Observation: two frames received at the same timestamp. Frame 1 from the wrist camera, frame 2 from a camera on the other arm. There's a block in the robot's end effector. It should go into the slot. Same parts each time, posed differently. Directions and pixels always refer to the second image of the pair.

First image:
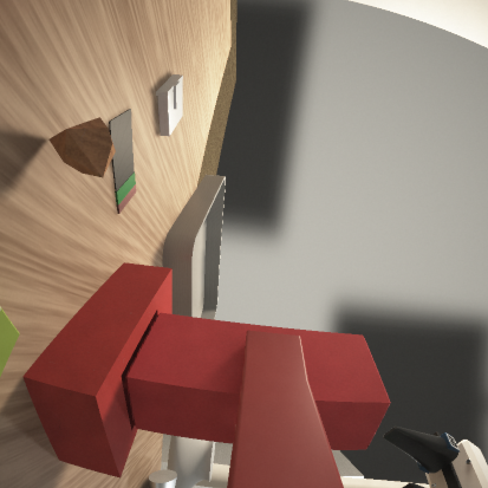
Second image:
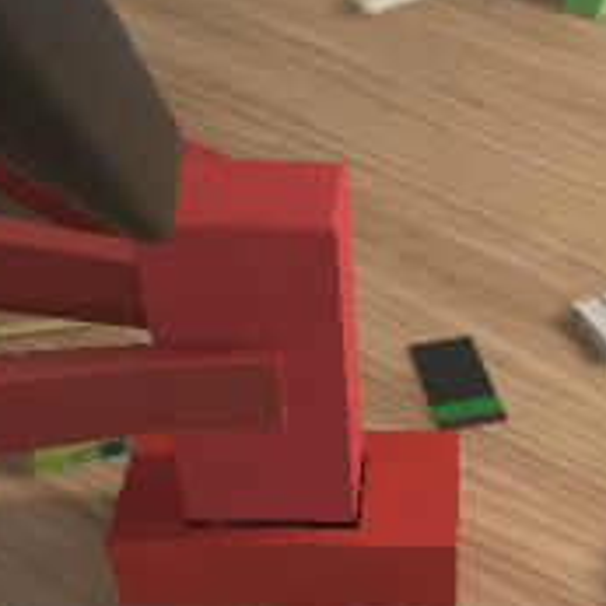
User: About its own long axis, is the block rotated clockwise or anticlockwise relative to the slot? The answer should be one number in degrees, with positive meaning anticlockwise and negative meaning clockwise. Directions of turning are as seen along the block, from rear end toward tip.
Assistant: 0

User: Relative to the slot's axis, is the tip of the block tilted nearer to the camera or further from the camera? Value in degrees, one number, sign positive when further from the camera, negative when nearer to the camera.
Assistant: 0

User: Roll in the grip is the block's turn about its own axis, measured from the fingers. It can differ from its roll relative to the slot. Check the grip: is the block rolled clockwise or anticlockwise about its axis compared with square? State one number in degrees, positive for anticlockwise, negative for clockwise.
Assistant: 0

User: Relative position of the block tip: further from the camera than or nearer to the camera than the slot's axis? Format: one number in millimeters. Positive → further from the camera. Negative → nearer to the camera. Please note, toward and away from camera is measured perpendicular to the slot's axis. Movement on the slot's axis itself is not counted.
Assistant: 0.0
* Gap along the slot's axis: 0.5 mm

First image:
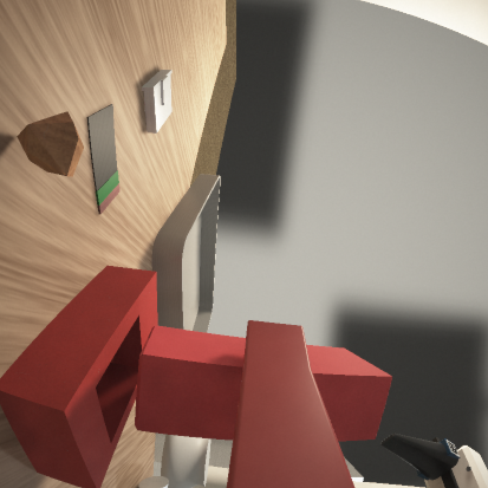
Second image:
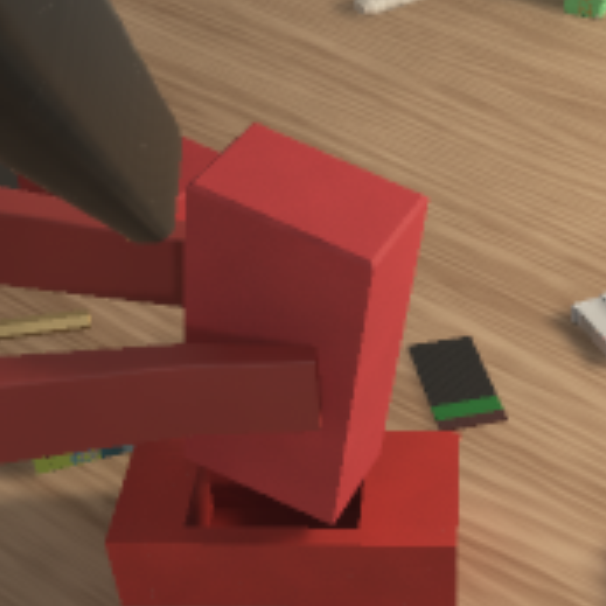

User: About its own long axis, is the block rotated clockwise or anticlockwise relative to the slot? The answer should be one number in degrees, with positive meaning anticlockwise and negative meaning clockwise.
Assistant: -22

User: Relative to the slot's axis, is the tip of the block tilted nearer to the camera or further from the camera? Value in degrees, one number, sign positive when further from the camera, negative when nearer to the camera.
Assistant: 9

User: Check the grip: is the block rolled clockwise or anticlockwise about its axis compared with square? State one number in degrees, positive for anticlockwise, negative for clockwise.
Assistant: -22

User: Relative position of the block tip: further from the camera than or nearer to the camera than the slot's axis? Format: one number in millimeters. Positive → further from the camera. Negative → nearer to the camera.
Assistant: 2.4
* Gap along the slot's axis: 6.8 mm

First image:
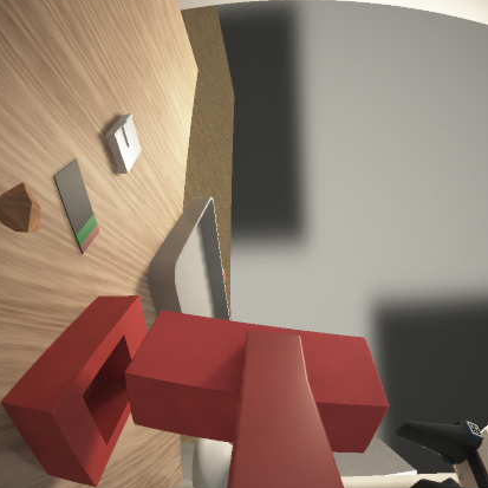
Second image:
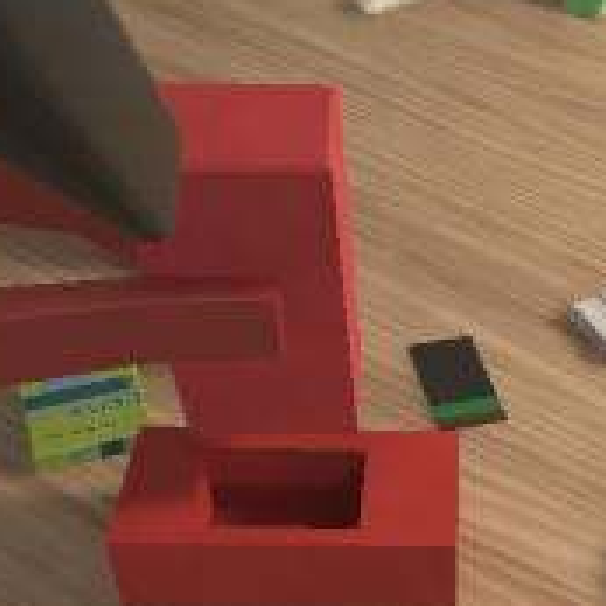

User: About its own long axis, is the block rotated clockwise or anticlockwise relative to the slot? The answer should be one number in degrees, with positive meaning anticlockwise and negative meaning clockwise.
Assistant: 2

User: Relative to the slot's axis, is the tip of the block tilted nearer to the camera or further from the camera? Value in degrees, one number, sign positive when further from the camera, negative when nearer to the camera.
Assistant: 11

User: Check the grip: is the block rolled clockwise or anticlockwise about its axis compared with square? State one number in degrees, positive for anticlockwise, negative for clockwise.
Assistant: 0

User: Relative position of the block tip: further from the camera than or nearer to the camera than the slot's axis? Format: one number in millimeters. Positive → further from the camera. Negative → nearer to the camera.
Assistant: 12.6
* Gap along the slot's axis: 17.2 mm

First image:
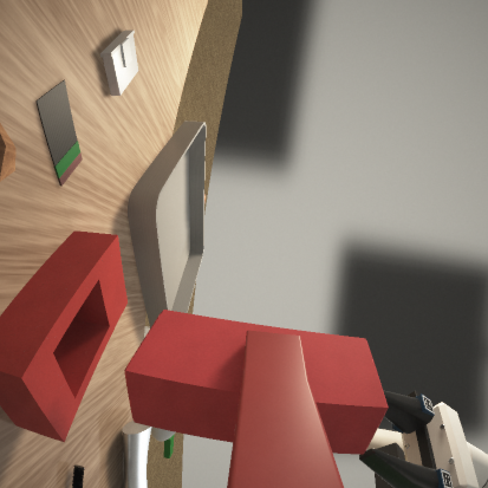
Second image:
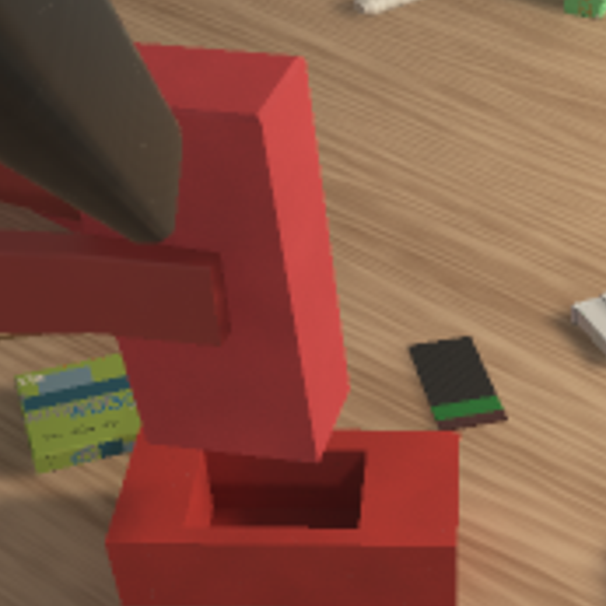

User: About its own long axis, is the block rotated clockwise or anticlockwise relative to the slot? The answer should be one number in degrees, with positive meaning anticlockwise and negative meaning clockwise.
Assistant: -11

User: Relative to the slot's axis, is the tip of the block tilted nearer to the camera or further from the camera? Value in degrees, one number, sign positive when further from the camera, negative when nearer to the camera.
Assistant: -1

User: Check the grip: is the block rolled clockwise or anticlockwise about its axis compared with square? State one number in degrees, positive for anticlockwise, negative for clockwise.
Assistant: 0

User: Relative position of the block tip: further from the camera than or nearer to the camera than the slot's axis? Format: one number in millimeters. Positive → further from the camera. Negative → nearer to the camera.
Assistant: -3.3
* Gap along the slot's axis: 25.3 mm
